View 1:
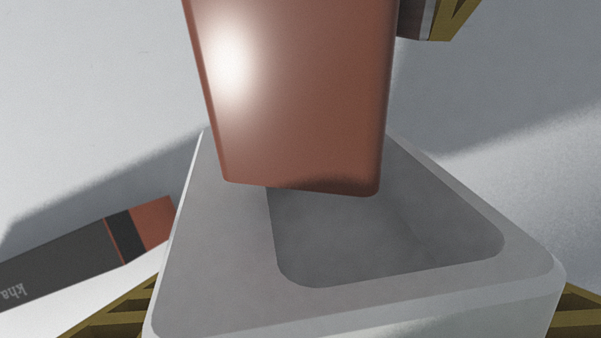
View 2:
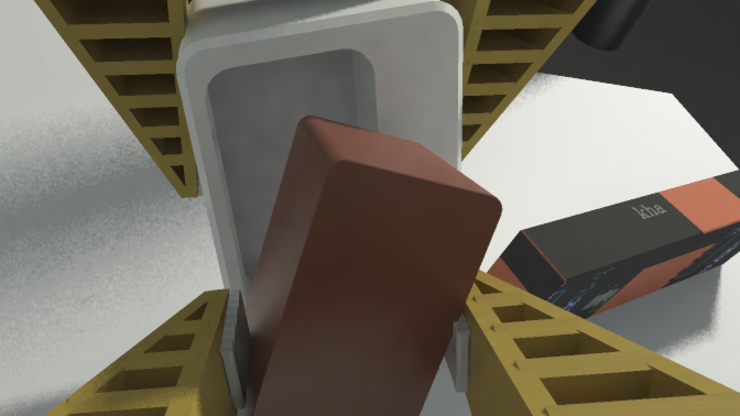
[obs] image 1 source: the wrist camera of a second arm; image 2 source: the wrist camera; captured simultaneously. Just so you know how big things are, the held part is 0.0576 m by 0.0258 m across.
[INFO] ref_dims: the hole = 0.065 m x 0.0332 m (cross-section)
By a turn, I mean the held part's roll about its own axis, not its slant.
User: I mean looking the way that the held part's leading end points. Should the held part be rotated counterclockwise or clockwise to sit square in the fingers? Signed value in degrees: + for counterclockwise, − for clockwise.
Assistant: 23
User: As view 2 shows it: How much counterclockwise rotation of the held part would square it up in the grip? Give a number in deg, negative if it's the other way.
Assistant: 23
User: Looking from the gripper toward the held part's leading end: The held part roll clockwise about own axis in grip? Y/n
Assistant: Yes
